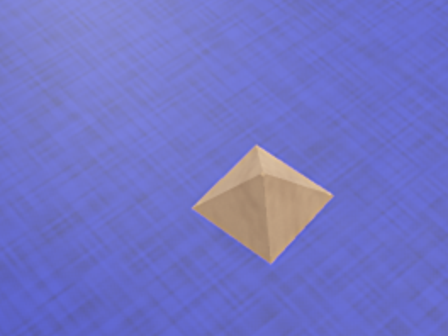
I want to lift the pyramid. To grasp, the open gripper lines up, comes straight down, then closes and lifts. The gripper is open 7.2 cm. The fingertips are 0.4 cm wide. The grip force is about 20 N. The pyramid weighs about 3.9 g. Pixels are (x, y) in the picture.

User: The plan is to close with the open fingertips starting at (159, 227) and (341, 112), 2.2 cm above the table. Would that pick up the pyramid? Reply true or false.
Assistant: false
